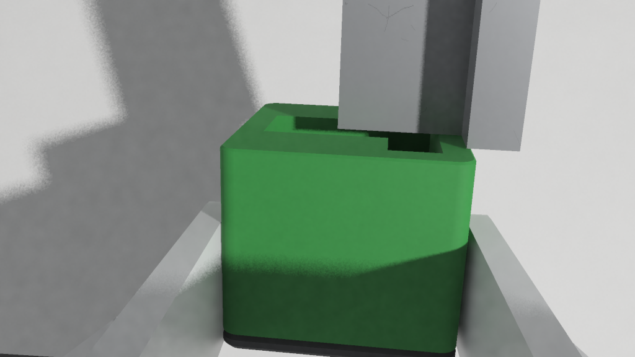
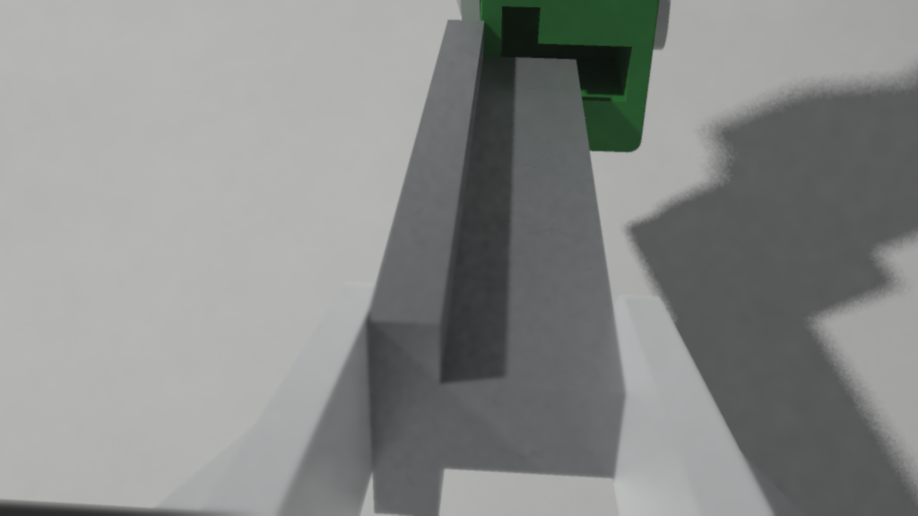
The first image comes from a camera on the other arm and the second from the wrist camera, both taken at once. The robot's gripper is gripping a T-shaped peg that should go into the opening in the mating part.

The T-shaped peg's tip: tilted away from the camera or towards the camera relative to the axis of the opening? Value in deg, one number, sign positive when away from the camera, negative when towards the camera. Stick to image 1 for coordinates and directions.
+1

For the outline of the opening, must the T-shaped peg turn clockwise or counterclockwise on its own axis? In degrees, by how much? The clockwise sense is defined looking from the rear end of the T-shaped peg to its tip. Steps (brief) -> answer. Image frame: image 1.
Across its tip, its midline runs from (340, 120) to (504, 128)
Matched to the opening, that would run from (340, 120) to (504, 128)
So it's rolled about 0°
So: 0°

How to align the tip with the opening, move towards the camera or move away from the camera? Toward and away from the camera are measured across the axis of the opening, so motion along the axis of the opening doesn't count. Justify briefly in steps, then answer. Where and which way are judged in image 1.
Image 1: tip at (421, 124), opening at (352, 127)
Image 2: tip at (510, 84), opening at (564, 72)
Let g be the gap along the axis, d the offset away from image 1's camera, and s the offset to the right in image 1
s ≈ 12.5 mm
In image 1 it looks 1.0 mm out along the axis: 0.98 g + 0.22 d - 0.01 s = 1.0
In image 2 it looks 1.2 mm out along the axis: 0.34 g + 0.93 d - 0.16 s = 1.2
Solving: g = 0.4 mm, d = 3.3 mm
So: towards

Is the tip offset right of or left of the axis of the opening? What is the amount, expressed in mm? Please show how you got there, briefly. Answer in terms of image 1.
Tip at (421, 124), opening at (352, 127)
Gap along the axis ≈ 0.5 mm
Pushed straight in, it lands at (421, 127)
Its miss has a component of 68.5 px right
Scale that way ≈ 5.5 px/mm
Offset = 68.5 / 5.5 = 12.5 mm
So: 12.5 mm right

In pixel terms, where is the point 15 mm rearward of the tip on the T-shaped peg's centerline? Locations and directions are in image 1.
(428, 41)

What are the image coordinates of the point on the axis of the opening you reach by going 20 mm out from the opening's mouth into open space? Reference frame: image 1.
(358, 13)

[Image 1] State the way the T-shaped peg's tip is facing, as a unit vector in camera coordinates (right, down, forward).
[-0.03, 0.95, 0.32]

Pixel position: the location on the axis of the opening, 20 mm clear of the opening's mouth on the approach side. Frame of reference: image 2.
(567, 104)

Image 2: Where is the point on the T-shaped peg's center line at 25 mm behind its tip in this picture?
(508, 123)

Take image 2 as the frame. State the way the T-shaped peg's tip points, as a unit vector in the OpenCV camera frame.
[0.06, -0.50, 0.86]

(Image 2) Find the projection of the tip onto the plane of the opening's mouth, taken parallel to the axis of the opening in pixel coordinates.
(510, 83)
